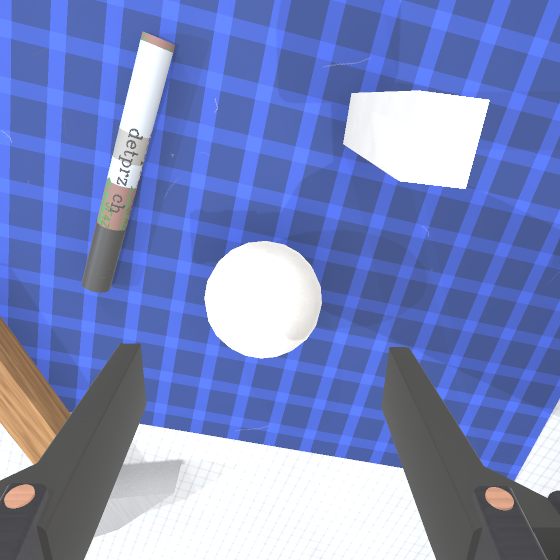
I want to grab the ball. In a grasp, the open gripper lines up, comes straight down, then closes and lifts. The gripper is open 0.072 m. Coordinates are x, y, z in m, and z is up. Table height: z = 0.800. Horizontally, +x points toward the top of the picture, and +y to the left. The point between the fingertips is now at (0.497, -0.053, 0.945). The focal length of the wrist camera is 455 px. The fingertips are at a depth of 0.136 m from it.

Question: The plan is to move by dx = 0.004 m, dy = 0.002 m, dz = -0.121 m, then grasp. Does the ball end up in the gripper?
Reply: No.

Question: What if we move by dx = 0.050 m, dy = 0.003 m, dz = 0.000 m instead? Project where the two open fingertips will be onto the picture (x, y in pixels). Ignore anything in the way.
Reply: (109, 209) and (389, 215)

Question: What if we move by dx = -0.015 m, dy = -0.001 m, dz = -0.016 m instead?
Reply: (164, 385) and (373, 387)

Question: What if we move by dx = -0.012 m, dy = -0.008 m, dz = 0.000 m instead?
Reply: (173, 409) and (406, 412)

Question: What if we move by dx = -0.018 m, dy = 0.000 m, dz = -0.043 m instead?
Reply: (176, 351) and (356, 354)
